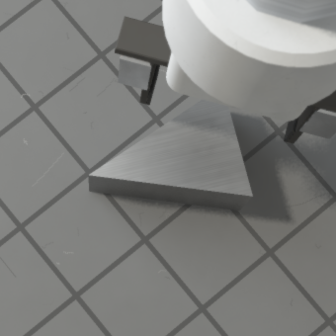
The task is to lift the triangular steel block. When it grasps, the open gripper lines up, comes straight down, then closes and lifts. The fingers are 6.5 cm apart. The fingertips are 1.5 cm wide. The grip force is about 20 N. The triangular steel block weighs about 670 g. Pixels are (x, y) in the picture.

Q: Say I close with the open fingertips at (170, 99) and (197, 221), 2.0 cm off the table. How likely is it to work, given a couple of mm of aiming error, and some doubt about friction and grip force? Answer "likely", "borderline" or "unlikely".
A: likely
